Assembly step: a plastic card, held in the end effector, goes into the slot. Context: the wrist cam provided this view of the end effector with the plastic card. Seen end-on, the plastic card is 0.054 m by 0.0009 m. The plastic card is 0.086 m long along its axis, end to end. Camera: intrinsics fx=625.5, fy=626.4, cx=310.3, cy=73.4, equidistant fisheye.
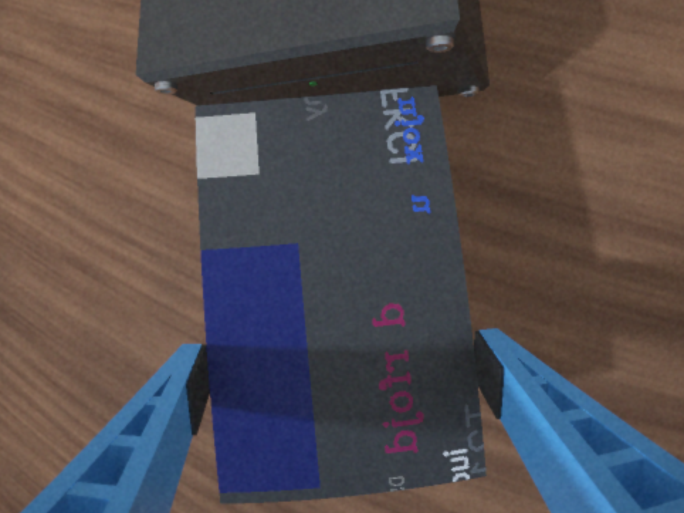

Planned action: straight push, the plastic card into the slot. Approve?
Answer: No. Tilt the plastic card's rear end 3 degrees left and 5 degrees away from the camera, pivoting on its leading end. Roll it 22 degrees counterclockwise, as seen from its rear end. Move the plastic card 2 mm left and 12 mm away from the camera. Then guide it straight in.
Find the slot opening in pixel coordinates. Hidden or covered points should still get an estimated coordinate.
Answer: (307, 79)
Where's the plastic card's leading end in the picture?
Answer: (316, 96)
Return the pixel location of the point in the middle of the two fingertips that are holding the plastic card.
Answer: (342, 365)
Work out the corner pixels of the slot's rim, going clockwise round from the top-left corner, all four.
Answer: (211, 92), (414, 61), (416, 63), (214, 94)
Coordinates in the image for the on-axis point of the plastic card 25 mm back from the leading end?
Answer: (327, 207)
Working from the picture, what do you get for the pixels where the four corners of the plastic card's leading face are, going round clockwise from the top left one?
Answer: (201, 105), (430, 85), (429, 86), (201, 106)
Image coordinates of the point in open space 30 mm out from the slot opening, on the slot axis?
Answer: (311, 203)
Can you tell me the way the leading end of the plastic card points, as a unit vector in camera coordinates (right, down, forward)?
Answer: [-0.09, -0.92, 0.38]
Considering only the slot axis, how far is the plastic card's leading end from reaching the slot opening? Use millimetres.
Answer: 8 mm
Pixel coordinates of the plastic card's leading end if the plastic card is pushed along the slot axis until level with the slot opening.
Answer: (315, 63)
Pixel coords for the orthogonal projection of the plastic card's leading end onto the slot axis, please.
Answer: (308, 109)
